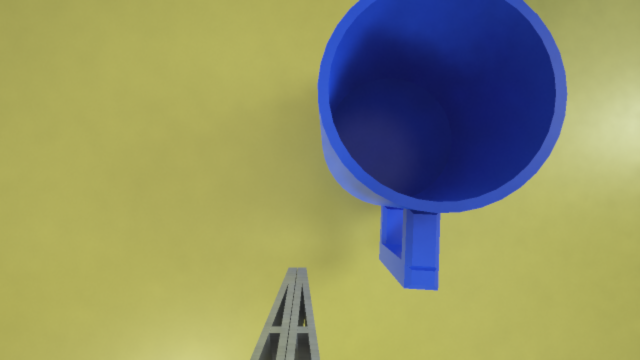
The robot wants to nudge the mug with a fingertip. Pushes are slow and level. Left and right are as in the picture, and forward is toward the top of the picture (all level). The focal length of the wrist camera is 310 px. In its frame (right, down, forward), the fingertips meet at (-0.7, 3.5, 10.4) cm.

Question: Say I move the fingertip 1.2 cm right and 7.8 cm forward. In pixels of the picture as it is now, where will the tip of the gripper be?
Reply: (332, 56)

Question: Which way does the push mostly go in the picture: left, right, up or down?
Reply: up

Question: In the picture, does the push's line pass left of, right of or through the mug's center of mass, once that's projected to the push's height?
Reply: Left of it

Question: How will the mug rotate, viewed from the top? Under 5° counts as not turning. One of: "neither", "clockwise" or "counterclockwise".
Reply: clockwise

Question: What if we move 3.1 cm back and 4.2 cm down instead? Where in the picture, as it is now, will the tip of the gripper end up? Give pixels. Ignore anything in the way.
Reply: (306, 328)

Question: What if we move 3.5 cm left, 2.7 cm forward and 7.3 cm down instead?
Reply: (249, 202)
